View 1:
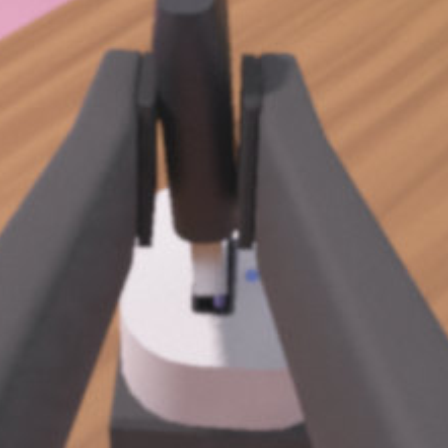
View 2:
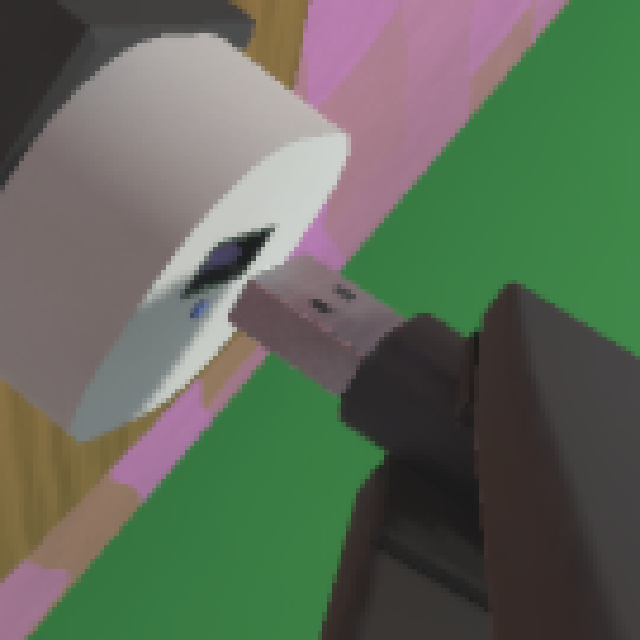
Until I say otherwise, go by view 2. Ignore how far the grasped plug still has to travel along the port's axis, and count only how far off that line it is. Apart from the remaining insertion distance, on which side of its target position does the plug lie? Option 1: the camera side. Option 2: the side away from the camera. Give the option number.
1
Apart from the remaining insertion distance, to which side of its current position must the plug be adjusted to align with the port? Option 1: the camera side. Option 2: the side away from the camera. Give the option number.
2
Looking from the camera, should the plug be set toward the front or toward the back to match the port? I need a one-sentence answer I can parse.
It should be set toward the back.
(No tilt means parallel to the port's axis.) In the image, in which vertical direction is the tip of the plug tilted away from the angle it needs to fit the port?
Down
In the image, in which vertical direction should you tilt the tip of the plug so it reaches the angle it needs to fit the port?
Up
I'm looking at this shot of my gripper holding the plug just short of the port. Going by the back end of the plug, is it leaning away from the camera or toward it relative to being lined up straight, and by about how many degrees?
Toward the camera, 2°
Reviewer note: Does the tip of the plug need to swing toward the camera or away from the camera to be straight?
The tip needs to swing 2° toward the camera.
